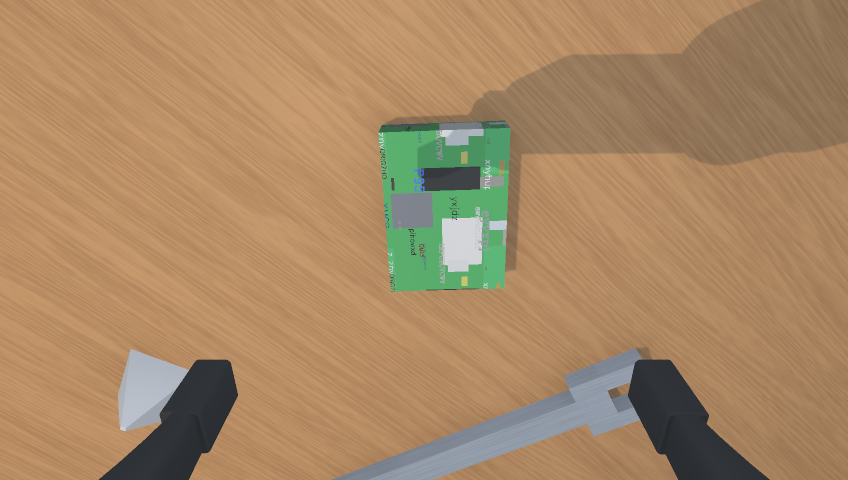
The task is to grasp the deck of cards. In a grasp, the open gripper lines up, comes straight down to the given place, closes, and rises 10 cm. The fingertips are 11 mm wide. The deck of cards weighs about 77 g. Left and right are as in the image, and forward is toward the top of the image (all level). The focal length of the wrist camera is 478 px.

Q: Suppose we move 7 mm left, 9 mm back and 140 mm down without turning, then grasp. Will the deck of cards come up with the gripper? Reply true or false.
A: true

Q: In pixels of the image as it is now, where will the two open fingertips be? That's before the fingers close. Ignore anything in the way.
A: (318, 216) and (516, 215)
